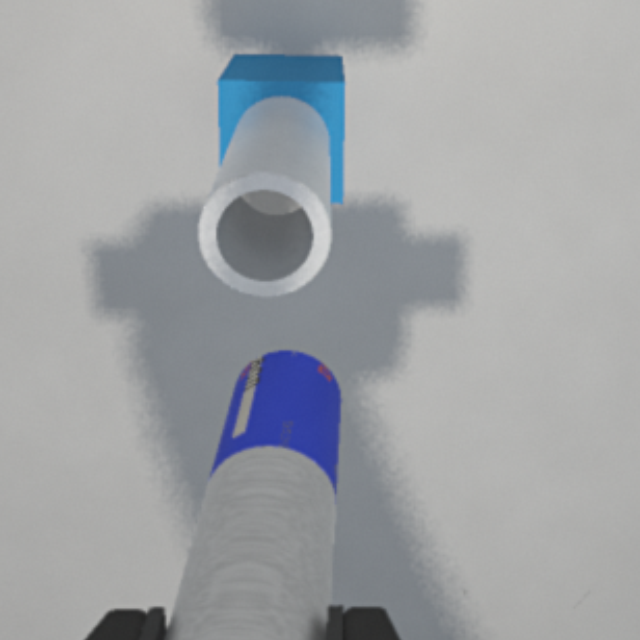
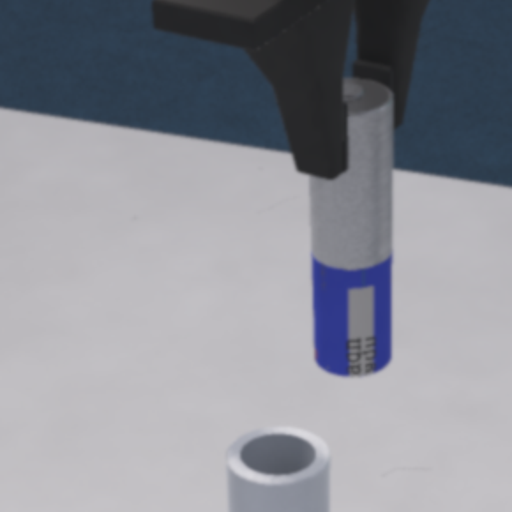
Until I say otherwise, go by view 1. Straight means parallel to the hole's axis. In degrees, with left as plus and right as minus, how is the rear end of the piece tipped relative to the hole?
+3°
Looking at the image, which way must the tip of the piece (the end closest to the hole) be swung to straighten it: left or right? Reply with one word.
left
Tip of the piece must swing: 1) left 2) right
1
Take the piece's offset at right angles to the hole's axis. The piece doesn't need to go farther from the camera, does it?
No, it doesn't.
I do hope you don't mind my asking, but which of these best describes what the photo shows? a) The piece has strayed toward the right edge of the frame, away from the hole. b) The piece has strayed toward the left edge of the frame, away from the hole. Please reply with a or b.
a
